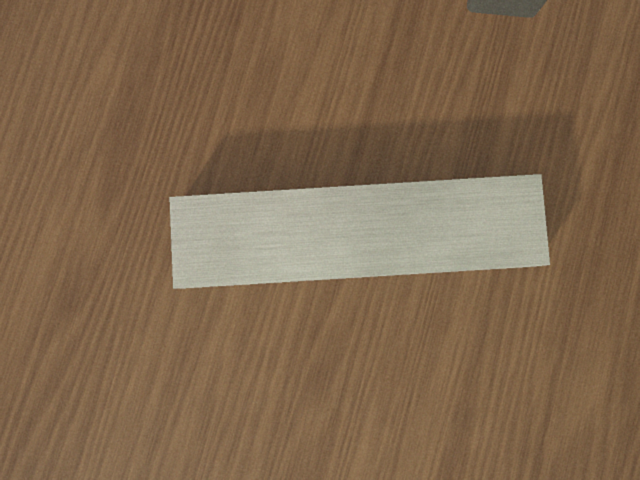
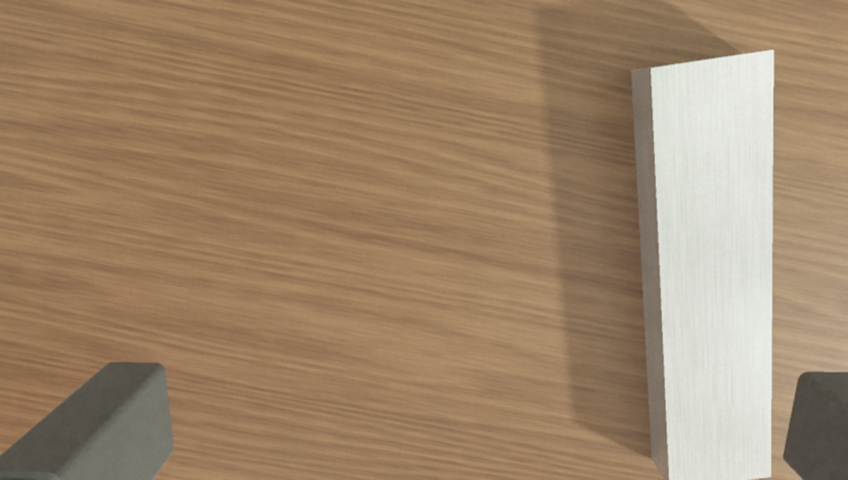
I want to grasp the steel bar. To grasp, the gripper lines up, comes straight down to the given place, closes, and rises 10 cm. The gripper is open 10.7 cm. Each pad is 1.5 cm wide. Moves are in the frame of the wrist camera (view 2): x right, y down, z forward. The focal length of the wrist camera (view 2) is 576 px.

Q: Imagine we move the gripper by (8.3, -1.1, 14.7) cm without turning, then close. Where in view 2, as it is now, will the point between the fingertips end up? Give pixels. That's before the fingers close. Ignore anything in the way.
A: (640, 284)

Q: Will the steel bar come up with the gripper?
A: Yes.

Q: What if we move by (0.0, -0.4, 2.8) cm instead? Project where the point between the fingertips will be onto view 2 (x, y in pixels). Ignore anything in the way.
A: (467, 357)

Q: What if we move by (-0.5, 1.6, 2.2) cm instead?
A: (448, 456)
